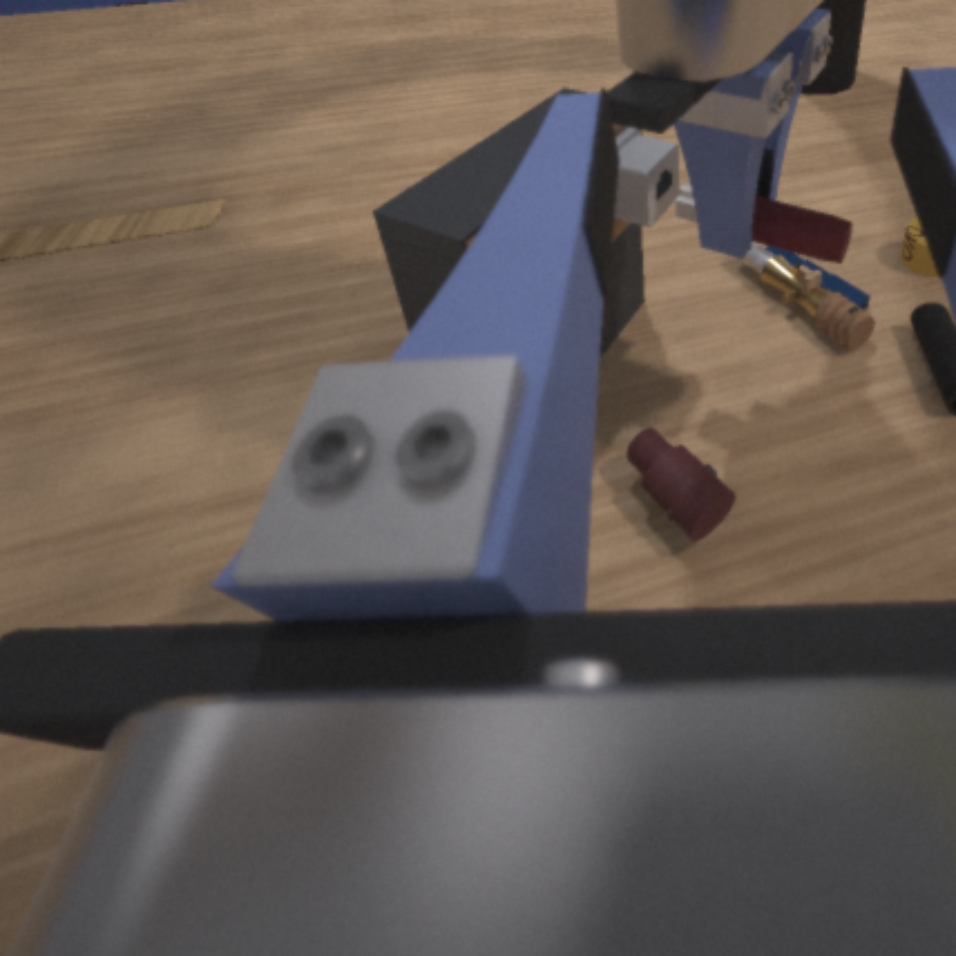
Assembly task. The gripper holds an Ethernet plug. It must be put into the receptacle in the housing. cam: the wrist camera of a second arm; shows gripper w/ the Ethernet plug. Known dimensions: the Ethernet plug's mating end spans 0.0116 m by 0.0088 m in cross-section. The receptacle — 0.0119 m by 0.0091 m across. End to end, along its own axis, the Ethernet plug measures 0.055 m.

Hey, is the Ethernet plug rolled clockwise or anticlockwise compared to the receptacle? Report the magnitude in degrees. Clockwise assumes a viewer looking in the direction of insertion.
Hard to tell from this view: probably between 22 degrees clockwise and 8 degrees anticlockwise. A closer look or another angle would help.

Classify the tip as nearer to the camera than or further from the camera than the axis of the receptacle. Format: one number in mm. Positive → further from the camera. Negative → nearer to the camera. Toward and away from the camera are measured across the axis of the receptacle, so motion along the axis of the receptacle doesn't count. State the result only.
-2.3

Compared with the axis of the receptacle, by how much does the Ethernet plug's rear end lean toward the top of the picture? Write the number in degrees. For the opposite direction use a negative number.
0

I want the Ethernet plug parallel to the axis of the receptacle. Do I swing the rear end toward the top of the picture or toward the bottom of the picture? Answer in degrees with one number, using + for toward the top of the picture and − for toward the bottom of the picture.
0

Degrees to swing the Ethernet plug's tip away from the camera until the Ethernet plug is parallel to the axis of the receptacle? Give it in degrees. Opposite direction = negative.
0

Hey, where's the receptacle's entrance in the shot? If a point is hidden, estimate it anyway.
(664, 185)

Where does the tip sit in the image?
(682, 199)

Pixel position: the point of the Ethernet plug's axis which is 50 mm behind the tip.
(830, 238)

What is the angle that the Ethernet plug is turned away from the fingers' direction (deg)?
91 degrees

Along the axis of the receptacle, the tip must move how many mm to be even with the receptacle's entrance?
8.7 mm

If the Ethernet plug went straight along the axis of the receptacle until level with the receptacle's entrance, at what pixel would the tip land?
(659, 193)

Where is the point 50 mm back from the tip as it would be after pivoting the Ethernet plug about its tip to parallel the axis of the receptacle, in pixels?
(830, 238)

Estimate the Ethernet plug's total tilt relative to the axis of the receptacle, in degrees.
0 degrees
